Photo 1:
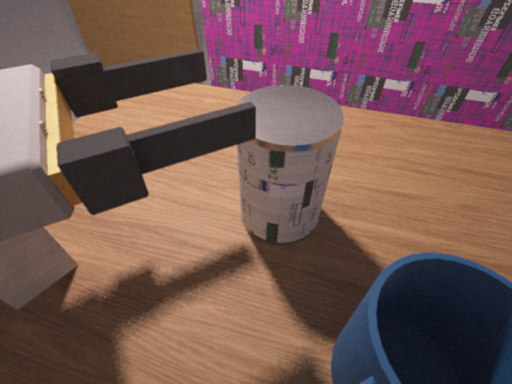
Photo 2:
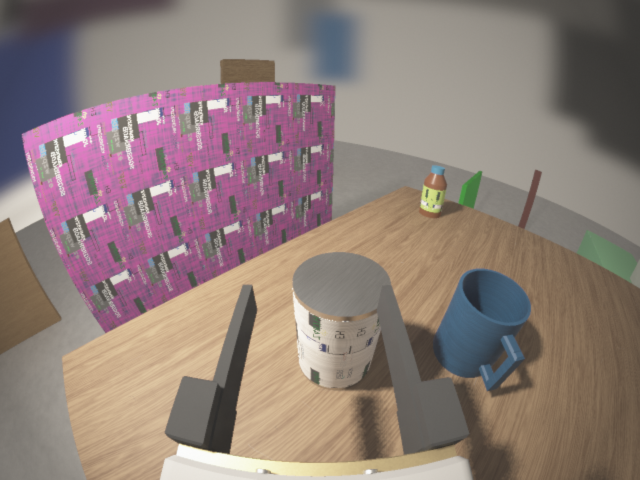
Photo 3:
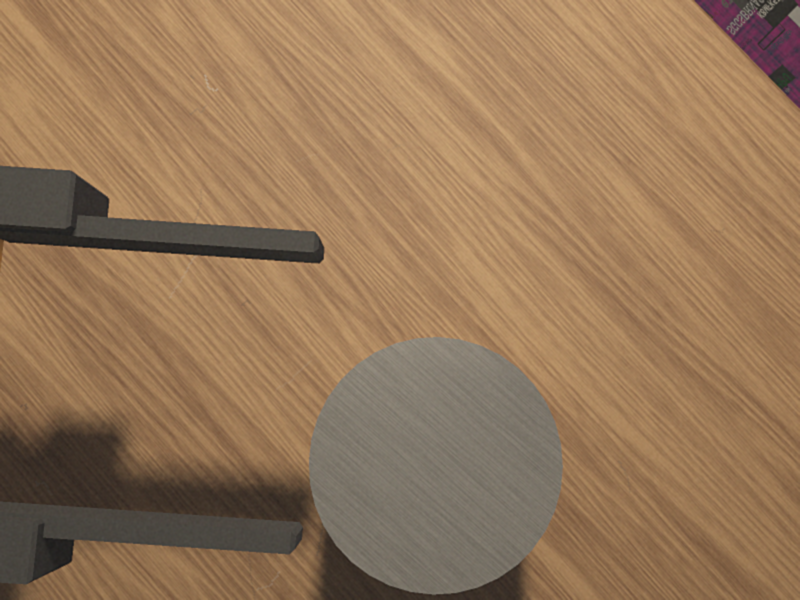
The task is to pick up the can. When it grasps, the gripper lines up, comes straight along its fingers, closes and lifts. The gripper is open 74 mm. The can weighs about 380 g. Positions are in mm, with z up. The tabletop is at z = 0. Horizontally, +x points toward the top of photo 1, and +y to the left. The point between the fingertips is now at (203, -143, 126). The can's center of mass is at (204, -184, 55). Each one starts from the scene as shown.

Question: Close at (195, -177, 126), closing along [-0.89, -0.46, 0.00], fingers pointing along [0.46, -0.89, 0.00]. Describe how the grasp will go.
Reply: The fingers miss it, and close on air.

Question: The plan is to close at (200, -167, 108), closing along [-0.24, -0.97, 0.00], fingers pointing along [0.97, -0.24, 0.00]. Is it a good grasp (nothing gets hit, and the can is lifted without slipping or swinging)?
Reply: No

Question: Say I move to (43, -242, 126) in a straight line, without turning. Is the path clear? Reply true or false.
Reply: true

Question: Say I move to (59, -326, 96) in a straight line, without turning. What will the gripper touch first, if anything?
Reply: The can

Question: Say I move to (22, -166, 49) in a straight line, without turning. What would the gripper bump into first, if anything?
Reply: Nothing

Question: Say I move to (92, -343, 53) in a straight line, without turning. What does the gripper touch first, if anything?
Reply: The can

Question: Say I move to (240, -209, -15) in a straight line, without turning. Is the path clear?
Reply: No.
